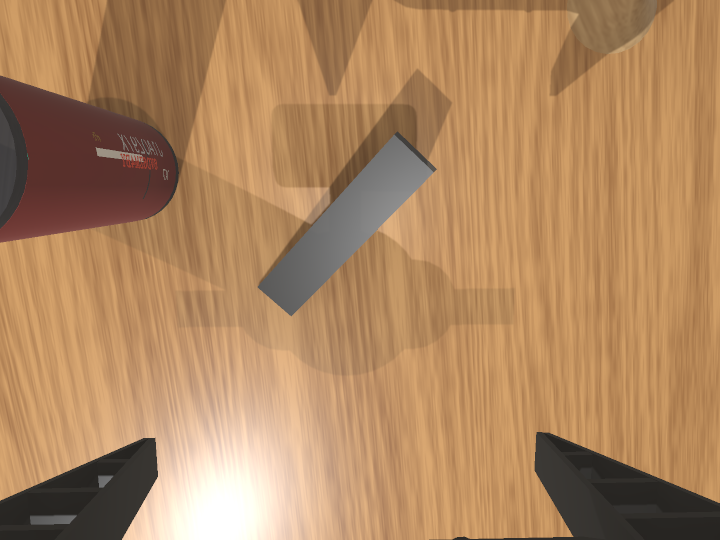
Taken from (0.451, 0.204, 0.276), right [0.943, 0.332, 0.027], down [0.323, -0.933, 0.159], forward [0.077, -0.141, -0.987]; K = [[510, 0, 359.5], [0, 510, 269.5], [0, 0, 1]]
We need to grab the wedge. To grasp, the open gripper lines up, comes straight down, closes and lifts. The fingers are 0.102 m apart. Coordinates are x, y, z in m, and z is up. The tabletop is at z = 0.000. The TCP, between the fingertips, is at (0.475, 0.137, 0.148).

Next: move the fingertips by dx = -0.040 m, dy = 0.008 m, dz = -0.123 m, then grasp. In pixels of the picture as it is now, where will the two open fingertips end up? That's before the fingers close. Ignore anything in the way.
(172, 290) and (377, 288)

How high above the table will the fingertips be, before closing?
0.025 m

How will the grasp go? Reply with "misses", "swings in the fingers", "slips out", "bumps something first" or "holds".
misses

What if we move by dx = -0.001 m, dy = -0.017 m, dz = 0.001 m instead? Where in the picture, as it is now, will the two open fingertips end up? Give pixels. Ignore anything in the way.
(133, 513) and (509, 506)

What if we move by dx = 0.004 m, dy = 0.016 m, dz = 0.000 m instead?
(186, 407) and (570, 402)

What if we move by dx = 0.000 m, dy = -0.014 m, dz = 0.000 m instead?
(142, 502) and (515, 496)

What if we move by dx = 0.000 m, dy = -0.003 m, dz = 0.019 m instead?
(123, 512) and (558, 504)

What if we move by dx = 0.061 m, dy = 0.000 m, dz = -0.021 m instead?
(369, 478) and (684, 473)

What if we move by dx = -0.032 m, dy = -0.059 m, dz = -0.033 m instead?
(55, 530) and (353, 524)

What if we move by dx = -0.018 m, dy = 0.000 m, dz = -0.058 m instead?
(166, 362) and (435, 359)
